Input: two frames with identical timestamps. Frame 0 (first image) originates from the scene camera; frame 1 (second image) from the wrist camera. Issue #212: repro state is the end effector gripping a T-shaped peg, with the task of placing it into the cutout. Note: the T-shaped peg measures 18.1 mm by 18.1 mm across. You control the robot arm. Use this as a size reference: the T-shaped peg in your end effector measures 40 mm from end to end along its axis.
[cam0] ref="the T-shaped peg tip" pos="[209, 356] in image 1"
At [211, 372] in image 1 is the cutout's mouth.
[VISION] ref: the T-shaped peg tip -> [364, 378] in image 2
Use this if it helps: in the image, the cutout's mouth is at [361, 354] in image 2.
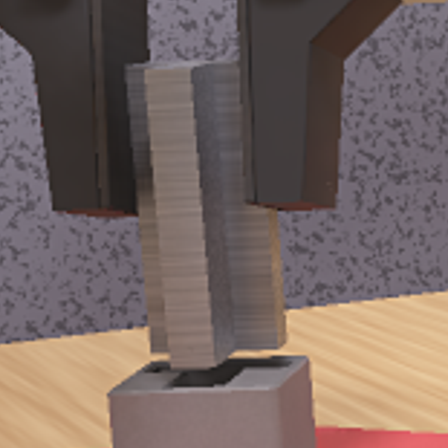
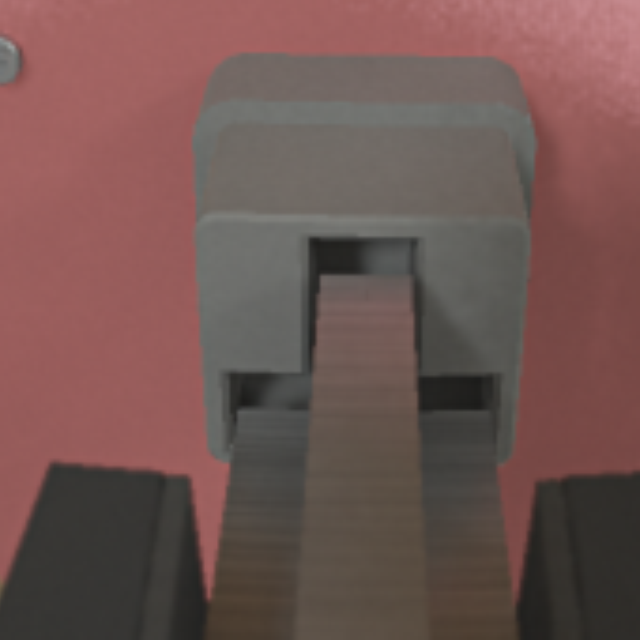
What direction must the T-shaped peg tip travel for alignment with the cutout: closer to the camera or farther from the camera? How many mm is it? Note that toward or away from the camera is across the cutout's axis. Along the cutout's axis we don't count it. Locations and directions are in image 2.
Closer, 0.6 mm
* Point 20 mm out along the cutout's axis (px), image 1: [199, 229]
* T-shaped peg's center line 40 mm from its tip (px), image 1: [184, 66]
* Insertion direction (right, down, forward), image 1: [0.04, 0.98, 0.19]
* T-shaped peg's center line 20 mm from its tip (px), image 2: [362, 575]
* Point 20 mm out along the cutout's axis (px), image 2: [358, 542]
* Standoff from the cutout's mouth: 2.2 mm
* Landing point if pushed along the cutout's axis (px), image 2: [364, 360]
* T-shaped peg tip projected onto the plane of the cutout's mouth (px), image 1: [210, 372]

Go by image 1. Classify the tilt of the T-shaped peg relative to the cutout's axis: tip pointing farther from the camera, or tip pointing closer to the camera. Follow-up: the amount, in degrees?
0°
